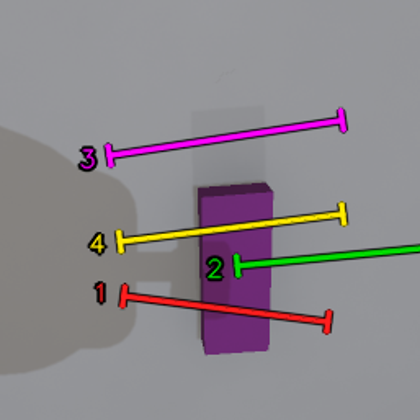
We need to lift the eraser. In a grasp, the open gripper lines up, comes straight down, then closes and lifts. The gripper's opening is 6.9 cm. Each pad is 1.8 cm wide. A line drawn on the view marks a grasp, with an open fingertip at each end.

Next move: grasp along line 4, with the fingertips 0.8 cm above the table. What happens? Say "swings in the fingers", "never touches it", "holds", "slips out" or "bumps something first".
holds
